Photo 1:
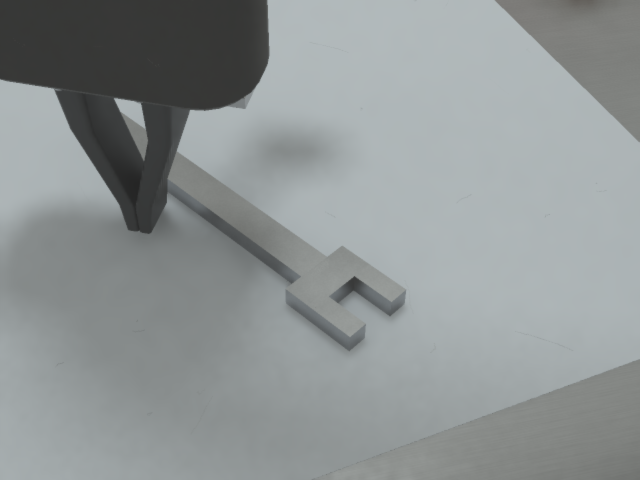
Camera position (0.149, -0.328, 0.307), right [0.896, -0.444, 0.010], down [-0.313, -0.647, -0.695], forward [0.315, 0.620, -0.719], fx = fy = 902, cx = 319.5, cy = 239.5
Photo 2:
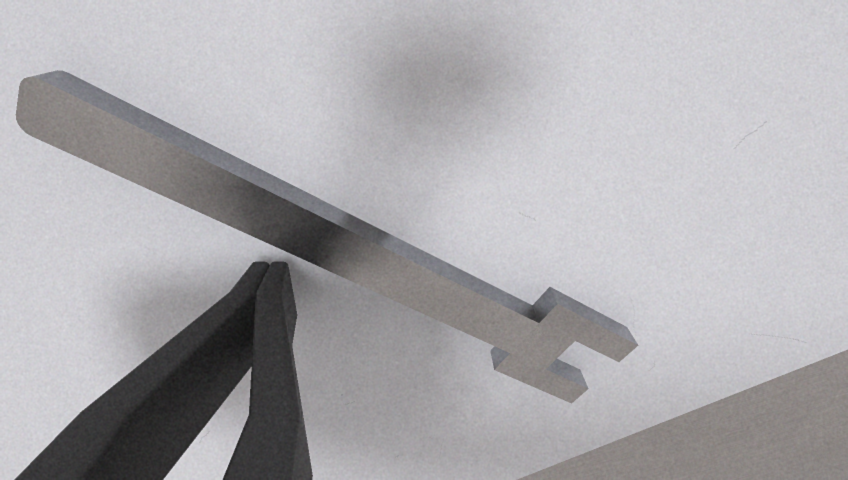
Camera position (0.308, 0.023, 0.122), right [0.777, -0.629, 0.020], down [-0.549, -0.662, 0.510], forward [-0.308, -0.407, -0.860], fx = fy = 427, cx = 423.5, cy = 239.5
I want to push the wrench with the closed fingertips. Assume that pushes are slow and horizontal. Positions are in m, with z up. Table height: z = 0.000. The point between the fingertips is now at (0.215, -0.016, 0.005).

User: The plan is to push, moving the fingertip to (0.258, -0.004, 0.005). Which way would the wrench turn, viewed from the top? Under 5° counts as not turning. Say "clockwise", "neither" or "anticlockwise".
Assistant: clockwise

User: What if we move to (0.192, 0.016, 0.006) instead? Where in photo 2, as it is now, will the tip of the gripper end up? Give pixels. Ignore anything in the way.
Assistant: (149, 268)
